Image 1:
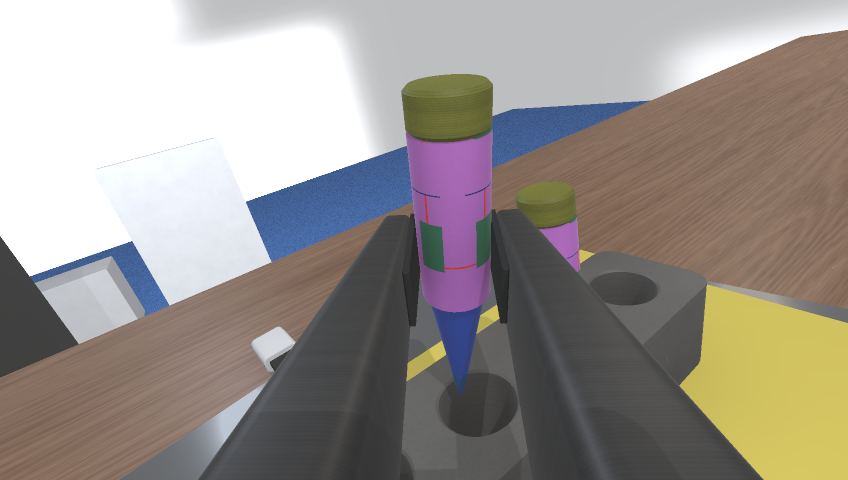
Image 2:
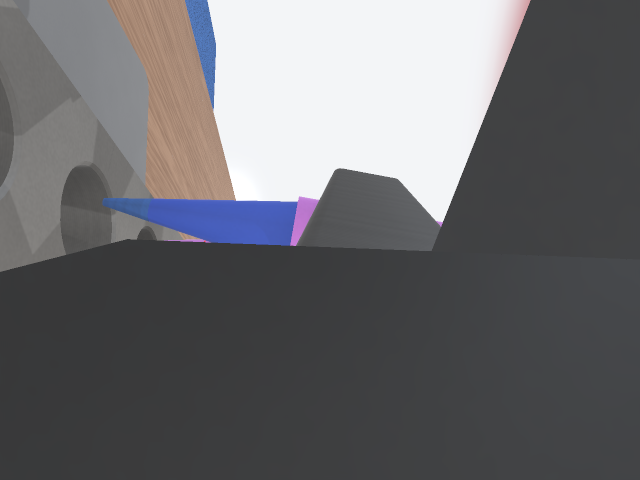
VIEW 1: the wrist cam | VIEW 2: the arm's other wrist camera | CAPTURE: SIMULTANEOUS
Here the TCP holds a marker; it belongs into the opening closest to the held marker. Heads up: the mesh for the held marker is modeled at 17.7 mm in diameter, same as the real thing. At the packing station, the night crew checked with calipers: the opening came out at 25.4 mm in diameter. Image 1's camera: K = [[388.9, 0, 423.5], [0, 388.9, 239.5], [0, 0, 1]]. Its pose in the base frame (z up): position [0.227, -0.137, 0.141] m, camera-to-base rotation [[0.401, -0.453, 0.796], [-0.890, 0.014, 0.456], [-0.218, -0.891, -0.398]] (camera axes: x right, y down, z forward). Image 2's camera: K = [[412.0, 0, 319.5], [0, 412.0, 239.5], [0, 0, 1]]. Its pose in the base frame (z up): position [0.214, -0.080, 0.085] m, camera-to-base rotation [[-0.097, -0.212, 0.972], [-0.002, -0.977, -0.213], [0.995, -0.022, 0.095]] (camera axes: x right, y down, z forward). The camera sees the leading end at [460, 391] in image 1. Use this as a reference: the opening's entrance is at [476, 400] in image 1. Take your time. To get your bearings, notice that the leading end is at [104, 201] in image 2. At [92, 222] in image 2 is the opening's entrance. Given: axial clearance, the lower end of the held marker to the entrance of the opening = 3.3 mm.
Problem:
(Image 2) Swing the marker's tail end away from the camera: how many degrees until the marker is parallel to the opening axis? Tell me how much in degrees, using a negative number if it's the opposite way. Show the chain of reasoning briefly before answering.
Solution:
If it were straight, the marker would be seen about 68° from end-on
It's seen about 66° from end-on
Its tail end leans 68 - 66 = 2° toward the camera, so its leading end points away from the camera
Answer: 2
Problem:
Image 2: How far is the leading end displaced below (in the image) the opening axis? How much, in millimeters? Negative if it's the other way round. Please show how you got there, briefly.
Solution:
Leading end at [104, 201], opening at [92, 222]
Gap along the axis ≈ 3.3 mm
Pushed straight in, it lands at [88, 202]
Its miss has a component of 20.2 px up in the image
Scale that way ≈ 4.52 px/mm
Offset = 20.2 / 4.52 = 4.5 mm
Answer: -4.5
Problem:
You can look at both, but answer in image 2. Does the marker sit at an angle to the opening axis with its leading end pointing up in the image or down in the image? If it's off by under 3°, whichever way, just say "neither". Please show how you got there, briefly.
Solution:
Leading end at [104, 201]
30 mm back along its center line: [239, 225]
If it were straight, that would be at [242, 200]
The difference has a component of 25.3 px down in the image
At about 4.43 px/mm, that's 25.3 / 4.43 = 5.7 mm
Its tail end leans asin(5.7 / 30) = 11° that way, so its leading end points up in the image
Answer: Up
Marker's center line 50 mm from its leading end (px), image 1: [454, 264]
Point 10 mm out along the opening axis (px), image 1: [471, 376]
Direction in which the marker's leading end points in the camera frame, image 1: [0.08, 0.84, 0.53]
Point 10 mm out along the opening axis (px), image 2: [138, 221]
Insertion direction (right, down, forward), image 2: [-1.00, 0.02, -0.09]
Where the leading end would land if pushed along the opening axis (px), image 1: [462, 399]
